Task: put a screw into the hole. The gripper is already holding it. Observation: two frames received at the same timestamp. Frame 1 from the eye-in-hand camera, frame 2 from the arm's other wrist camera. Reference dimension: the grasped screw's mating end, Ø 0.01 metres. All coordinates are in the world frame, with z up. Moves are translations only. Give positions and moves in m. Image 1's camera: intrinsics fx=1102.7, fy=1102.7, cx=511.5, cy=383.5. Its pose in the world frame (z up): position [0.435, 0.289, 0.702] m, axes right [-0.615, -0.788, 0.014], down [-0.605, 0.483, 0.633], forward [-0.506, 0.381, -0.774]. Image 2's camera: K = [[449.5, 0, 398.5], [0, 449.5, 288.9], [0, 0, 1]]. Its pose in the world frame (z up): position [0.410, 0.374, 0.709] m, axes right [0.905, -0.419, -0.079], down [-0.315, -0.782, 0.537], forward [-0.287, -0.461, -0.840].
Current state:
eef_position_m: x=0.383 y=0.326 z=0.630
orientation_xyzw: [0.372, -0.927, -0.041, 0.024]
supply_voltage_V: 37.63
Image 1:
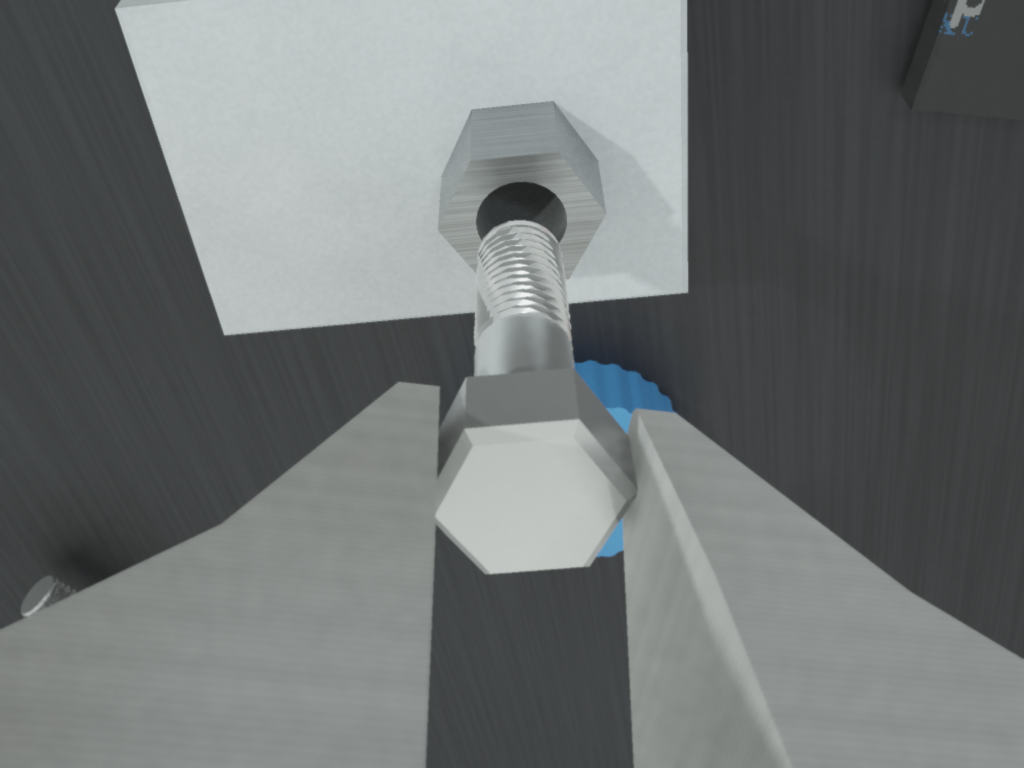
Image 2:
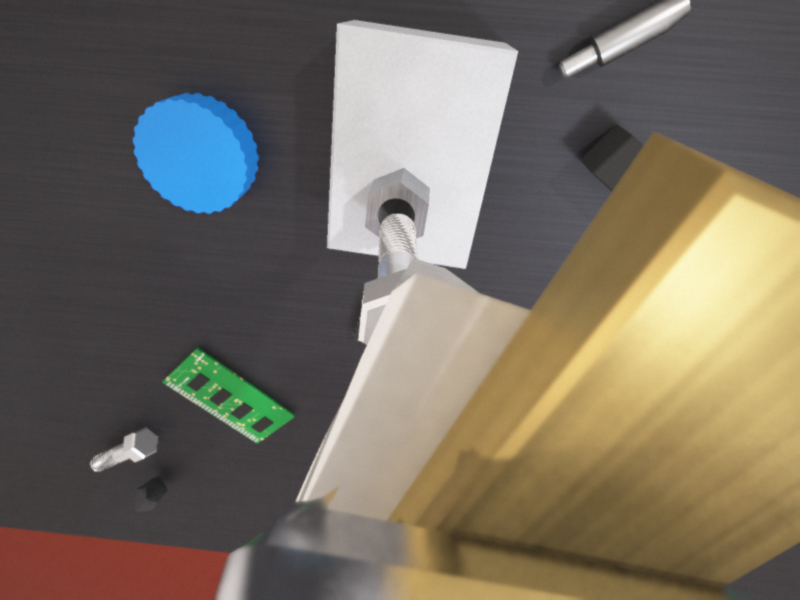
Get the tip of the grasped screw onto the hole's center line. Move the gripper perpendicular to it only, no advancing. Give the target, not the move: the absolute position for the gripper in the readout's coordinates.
x=0.382 y=0.326 z=0.630
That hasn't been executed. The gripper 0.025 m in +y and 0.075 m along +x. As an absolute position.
x=0.458 y=0.351 z=0.630
